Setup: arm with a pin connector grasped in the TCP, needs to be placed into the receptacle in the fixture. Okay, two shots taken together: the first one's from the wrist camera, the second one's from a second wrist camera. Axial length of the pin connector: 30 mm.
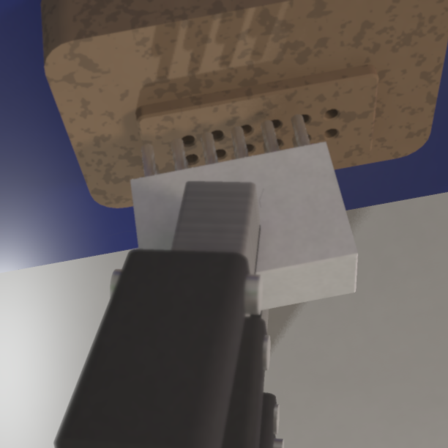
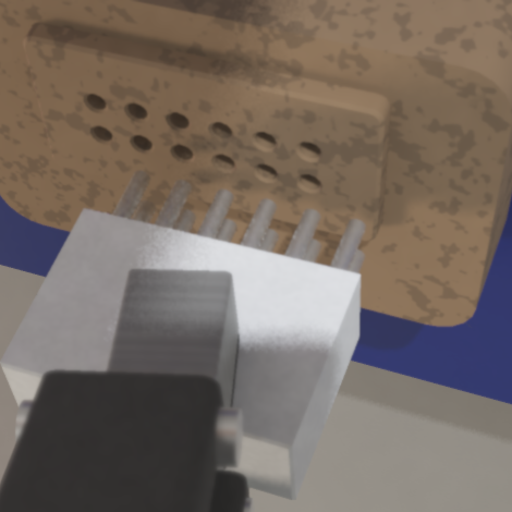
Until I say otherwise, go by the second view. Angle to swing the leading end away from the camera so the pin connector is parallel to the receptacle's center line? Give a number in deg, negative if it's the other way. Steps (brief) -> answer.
Leading end at (248, 215)
10 mm back along its center line: (216, 283)
If it were straight, that would be at (216, 283)
The difference has a component of 0.0 px nearer to the camera
At about 5.01 px/mm, that's 0.0 / 5.01 = 0.0 mm
Its tail end leans asin(0.0 / 10) = 0° that way
Final answer: 0
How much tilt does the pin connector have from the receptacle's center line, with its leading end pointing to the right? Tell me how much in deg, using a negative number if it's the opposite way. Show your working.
Leading end at (248, 215)
10 mm back along its center line: (216, 283)
If it were straight, that would be at (216, 283)
The difference has a component of 0.0 px to the right
At about 9.14 px/mm, that's 0.0 / 9.14 = 0.0 mm
Its tail end leans asin(0.0 / 10) = 0° that way
Final answer: 0
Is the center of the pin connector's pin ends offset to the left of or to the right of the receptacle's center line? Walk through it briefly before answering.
Leading end at (248, 215), receptacle at (201, 143)
Gap along the axis ≈ 4.2 mm
Pushed straight in, it lands at (260, 188)
Its miss has a component of 73.2 px to the right
Scale that way ≈ 8.83 px/mm
Offset = 73.2 / 8.83 = 8.3 mm
Final answer: Right
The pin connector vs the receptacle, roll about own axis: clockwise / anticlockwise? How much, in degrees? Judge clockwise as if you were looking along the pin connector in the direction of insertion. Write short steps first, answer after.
Across its leading end, its midline runs from (145, 191) to (356, 240)
Matched to the receptacle, that would run from (145, 189) to (356, 241)
So it's rolled about 1° anticlockwise
Final answer: Anticlockwise, 1°
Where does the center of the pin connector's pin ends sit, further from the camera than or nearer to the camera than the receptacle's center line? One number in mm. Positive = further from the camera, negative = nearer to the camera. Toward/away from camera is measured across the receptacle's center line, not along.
2.5
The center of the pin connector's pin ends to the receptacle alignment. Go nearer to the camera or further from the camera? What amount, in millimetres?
Nearer, 2.5 mm
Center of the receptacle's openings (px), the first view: (260, 137)
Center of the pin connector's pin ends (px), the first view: (223, 143)
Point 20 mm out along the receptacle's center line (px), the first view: (282, 229)
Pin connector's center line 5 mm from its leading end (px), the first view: (228, 166)
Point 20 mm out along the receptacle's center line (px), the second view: (132, 279)
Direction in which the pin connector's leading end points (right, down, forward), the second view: [0.38, -0.82, 0.44]
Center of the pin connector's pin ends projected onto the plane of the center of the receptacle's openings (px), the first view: (219, 124)
